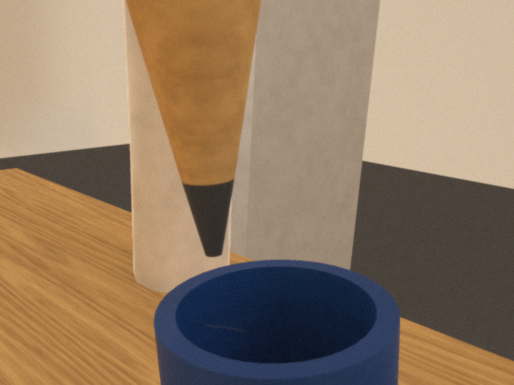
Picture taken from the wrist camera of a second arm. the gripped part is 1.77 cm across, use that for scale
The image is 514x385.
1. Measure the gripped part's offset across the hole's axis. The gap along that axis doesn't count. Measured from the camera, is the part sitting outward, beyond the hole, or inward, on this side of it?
Outward
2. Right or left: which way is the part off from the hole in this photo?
It's off to the left.
